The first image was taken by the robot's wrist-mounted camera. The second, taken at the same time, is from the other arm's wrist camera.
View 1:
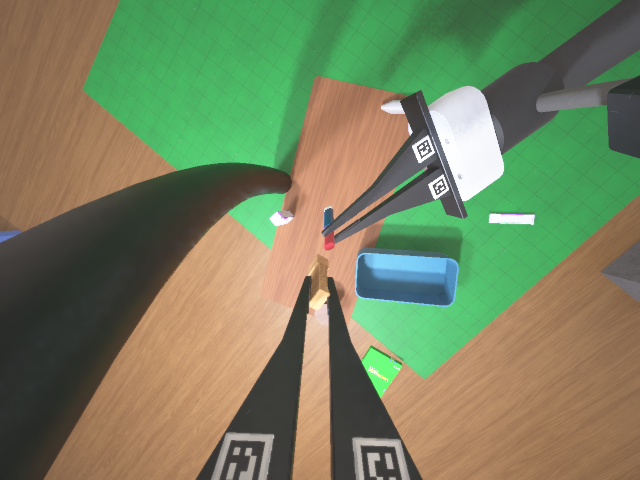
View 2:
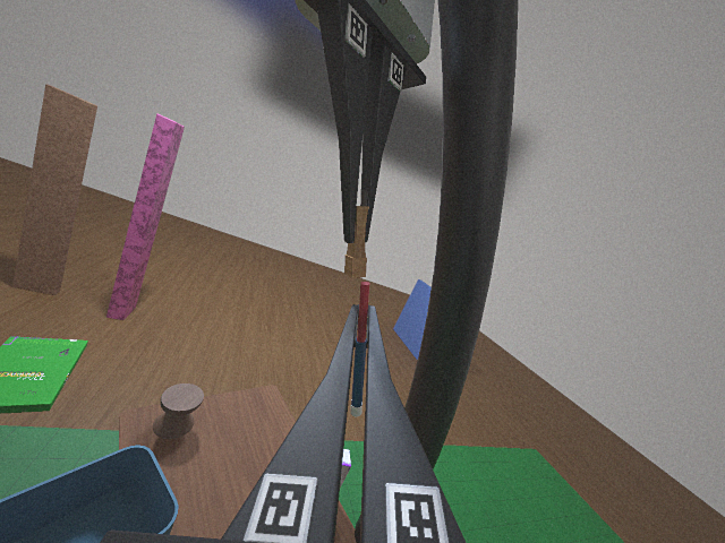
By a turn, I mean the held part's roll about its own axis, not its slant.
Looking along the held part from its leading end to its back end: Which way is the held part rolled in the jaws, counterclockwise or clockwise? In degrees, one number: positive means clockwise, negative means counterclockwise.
-30
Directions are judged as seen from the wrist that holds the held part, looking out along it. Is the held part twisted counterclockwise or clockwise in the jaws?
clockwise
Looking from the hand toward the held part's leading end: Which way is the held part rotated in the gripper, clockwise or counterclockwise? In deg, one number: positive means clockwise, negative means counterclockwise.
30
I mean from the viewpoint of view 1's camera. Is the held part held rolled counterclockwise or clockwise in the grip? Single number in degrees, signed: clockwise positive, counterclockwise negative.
30
